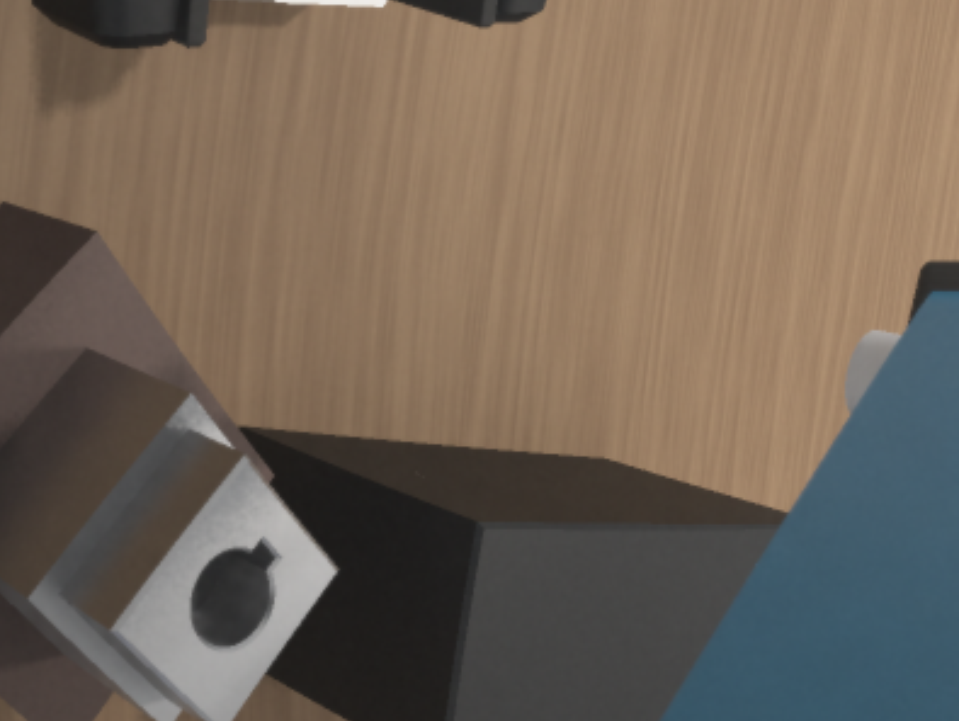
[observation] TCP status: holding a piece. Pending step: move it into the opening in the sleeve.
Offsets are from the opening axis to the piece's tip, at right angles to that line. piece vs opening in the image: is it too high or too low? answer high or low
high
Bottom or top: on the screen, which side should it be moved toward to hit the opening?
bottom
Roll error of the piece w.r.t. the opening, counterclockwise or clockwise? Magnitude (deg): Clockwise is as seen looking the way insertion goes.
Clockwise, 22°
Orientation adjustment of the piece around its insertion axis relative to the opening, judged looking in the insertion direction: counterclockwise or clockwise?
counterclockwise
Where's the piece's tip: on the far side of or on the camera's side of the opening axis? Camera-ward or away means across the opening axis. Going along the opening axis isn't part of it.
Far side
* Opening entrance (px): (233, 600)
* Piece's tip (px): (868, 375)
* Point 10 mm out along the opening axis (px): (311, 642)
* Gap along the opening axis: 33.5 mm
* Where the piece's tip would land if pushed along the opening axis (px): (559, 303)
